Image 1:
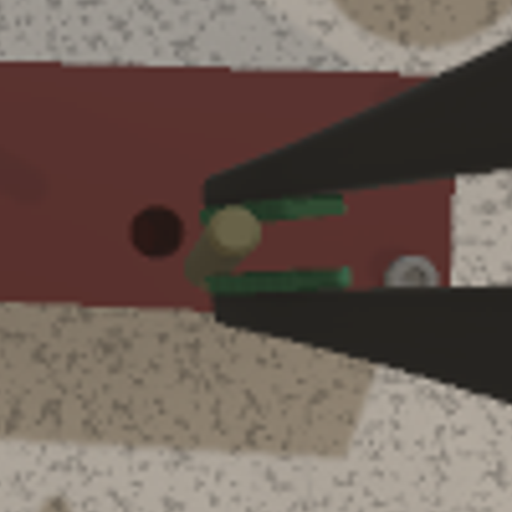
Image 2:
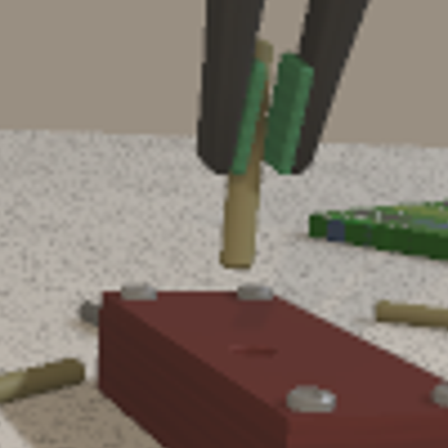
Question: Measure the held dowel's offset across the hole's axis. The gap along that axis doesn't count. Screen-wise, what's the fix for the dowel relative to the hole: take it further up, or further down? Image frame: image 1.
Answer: Take it further up on the screen.
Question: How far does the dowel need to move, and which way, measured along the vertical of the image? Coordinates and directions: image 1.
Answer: 5.1 mm toward the top
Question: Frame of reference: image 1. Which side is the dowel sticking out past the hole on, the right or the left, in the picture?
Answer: right
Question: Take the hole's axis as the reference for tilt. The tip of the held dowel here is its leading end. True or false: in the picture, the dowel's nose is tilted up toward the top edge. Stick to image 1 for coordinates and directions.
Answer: False
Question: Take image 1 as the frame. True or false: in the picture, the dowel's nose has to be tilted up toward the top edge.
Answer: True
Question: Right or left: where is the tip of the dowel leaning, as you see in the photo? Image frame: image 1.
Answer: right
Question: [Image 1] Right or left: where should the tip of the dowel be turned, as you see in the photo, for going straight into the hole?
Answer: left
